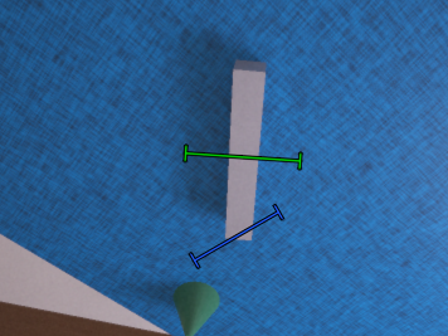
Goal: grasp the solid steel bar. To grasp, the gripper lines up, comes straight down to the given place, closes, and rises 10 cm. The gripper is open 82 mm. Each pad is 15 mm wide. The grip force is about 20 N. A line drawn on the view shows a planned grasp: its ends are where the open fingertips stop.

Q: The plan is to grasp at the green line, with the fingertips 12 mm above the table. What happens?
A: It's held firmly, and lifts cleanly.
